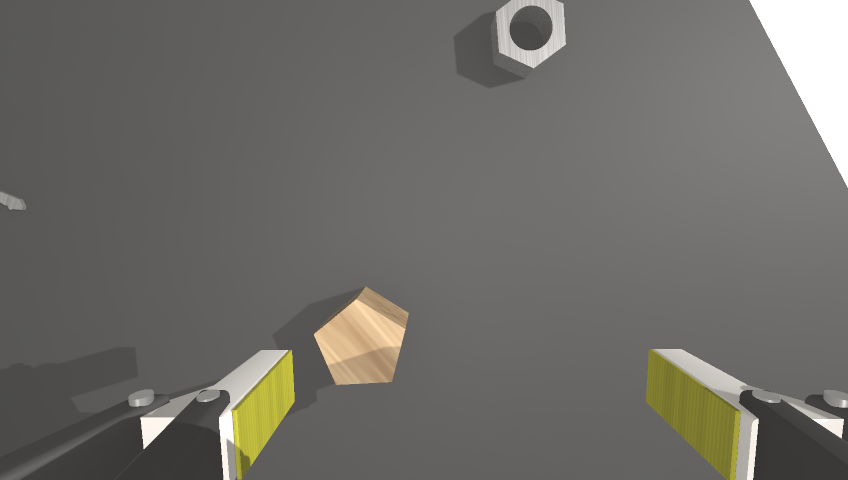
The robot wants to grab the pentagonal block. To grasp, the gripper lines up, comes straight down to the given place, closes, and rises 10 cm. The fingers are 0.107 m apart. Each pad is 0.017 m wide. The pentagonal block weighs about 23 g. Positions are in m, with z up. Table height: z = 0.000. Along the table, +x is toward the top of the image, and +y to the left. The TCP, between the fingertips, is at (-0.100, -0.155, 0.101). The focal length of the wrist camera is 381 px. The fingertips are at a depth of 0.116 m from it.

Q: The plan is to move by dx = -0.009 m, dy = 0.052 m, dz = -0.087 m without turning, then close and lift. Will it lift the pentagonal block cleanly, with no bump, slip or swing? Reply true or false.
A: true
